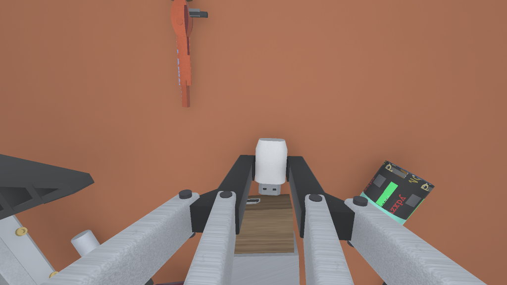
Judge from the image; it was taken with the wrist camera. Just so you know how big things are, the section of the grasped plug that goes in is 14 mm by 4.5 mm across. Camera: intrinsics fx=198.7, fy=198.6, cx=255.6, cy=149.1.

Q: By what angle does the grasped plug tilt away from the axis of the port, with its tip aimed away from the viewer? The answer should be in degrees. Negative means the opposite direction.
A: 0
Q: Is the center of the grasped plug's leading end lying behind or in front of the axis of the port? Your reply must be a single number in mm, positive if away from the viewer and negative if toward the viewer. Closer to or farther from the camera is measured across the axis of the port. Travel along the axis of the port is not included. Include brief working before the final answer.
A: Tip at (269, 193), port at (247, 201)
Gap along the axis ≈ 3.0 mm
Pushed straight in, it lands at (269, 197)
Its miss has a component of 1.7 px away from the viewer
Scale that way ≈ 0.78 px/mm
Offset = 1.7 / 0.78 = 2.2 mm
So: 2.2
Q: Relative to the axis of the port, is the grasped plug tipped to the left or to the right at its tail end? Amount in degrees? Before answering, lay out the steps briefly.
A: Tip at (269, 193)
30 mm back along its center line: (271, 149)
If it were straight, that would be at (266, 149)
The difference has a component of 5.3 px to the right
At about 1.63 px/mm, that's 5.3 / 1.63 = 3.3 mm
Its tail end leans asin(3.3 / 30) = 6° that way, so its tip points to the left
So: 6° right
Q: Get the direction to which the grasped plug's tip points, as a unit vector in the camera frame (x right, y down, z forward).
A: [-0.03, 0.97, 0.26]
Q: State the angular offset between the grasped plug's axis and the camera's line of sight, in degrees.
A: 63
